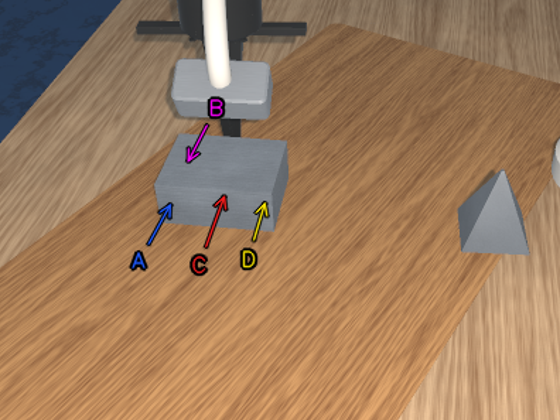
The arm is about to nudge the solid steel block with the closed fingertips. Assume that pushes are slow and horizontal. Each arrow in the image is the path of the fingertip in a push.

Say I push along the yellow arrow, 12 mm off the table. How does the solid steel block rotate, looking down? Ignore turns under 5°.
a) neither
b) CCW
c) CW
b
